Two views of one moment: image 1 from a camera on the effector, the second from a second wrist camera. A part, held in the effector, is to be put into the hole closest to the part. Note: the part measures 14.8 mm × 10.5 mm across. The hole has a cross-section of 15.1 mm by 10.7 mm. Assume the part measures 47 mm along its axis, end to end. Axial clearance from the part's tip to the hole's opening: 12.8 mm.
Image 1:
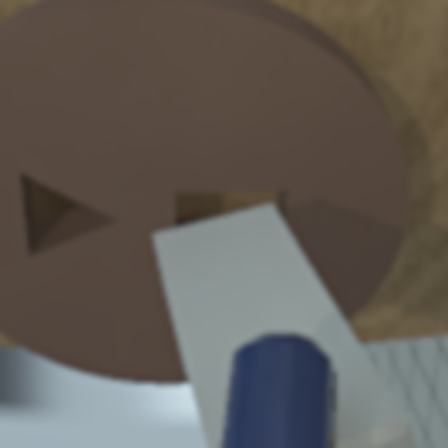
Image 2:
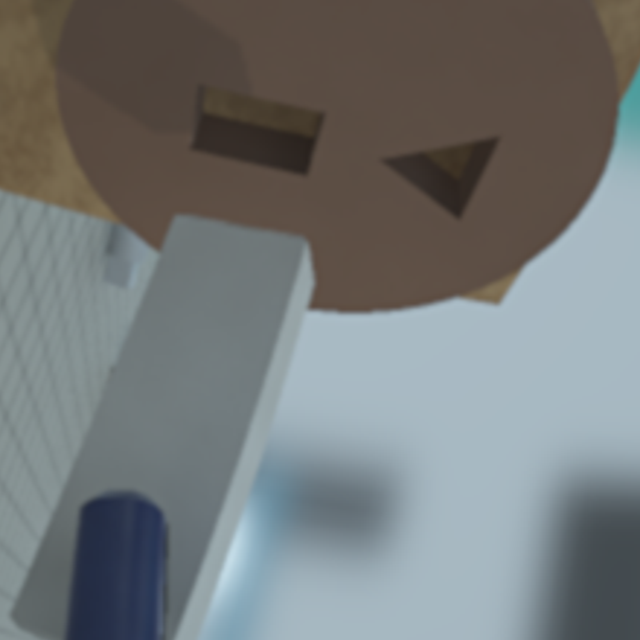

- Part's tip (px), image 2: [248, 244]
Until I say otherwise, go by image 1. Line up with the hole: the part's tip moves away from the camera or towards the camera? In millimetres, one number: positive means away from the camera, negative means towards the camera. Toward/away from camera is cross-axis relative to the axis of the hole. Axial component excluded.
+5.4
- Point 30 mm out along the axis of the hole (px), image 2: [198, 341]
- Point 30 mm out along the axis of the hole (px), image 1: [258, 379]
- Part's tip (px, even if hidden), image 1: [222, 252]
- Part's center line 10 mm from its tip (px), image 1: [237, 289]
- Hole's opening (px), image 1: [230, 222]
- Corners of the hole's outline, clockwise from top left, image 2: [198, 84], [325, 112], [307, 176], [189, 149]
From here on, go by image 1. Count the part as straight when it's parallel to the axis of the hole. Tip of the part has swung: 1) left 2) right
1
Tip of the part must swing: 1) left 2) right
2
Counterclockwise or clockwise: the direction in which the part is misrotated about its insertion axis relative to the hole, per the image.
counterclockwise
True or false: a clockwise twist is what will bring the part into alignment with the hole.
True
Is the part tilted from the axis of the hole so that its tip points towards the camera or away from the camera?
Away
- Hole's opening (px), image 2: [254, 132]
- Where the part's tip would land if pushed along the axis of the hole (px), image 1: [214, 192]
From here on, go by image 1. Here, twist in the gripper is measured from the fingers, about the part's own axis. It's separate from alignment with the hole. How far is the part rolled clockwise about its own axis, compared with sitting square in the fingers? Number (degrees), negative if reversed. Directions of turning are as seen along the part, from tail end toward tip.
-2
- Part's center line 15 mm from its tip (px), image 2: [206, 365]
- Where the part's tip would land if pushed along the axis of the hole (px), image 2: [267, 166]
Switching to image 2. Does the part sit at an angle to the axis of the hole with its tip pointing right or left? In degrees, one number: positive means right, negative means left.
+4
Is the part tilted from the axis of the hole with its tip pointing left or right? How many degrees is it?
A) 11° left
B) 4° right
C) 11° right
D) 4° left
B
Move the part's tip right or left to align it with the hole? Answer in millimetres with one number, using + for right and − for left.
-2.5
